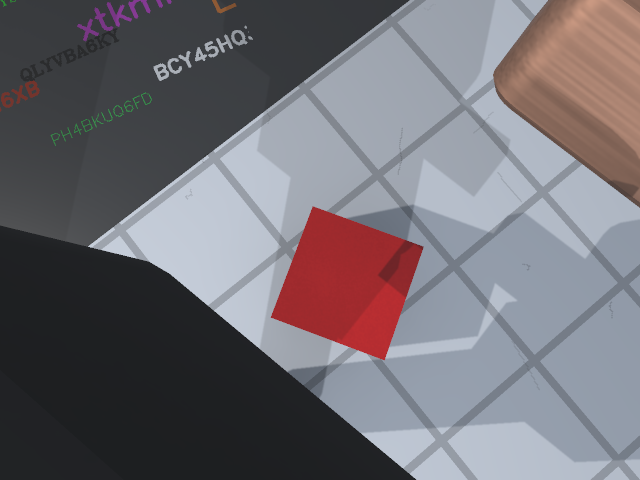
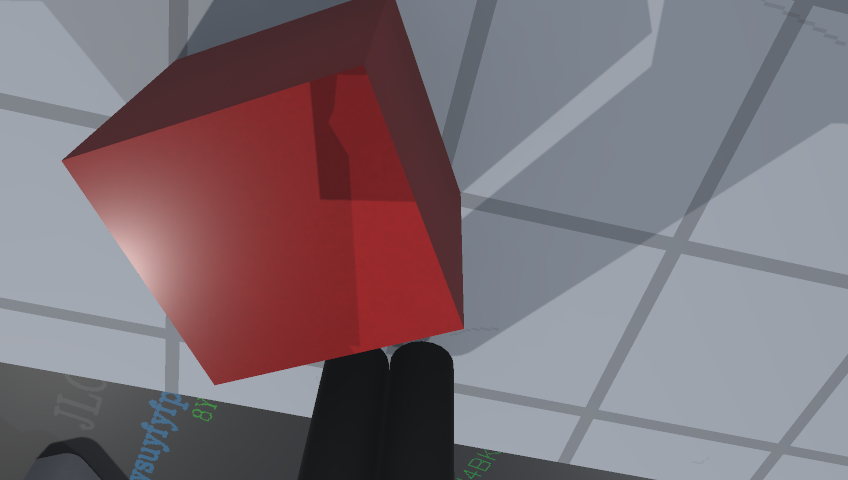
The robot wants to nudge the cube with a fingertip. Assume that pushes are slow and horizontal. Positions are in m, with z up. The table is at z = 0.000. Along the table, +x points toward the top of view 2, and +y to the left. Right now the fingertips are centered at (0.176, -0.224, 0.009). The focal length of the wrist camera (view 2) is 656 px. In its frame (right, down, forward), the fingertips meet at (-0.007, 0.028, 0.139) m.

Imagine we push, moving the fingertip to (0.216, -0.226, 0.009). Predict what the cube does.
It slides, and turns counterclockwise by about 10° (seen from above).

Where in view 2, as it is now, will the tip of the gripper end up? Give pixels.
(392, 210)

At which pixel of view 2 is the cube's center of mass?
(305, 180)
